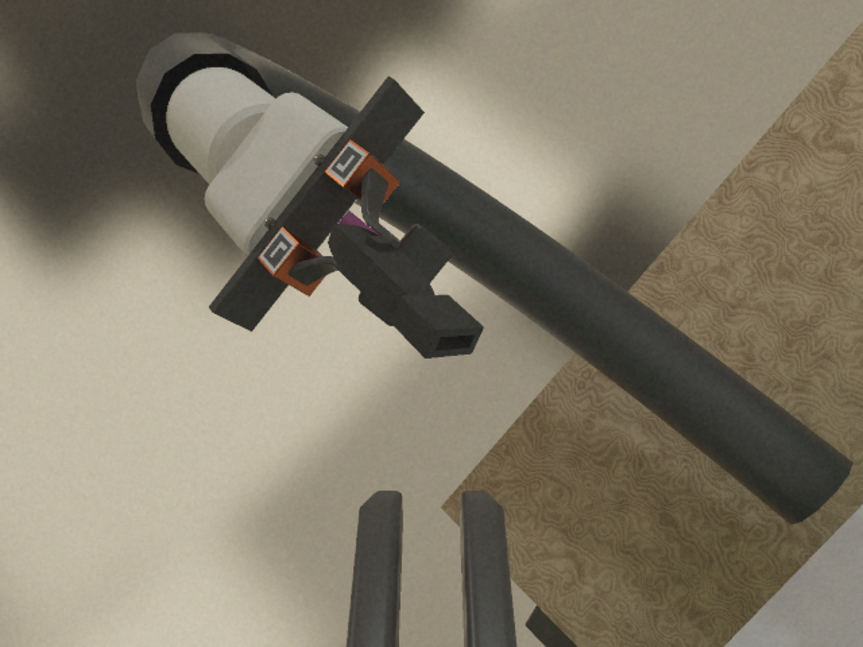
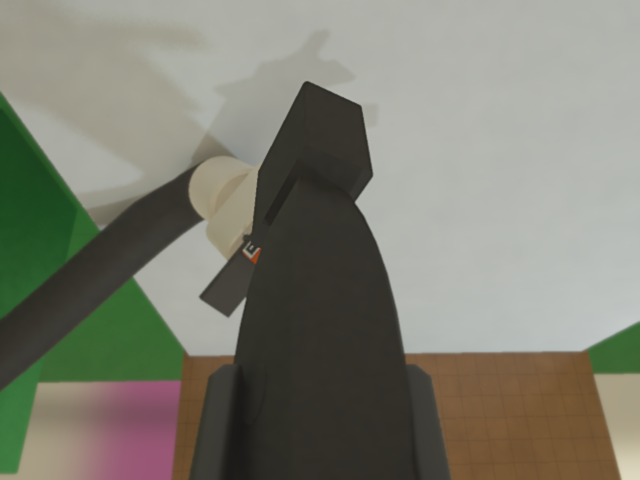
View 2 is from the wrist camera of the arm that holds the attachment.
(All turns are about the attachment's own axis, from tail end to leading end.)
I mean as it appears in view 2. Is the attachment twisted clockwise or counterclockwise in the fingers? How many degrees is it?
clockwise, 27°
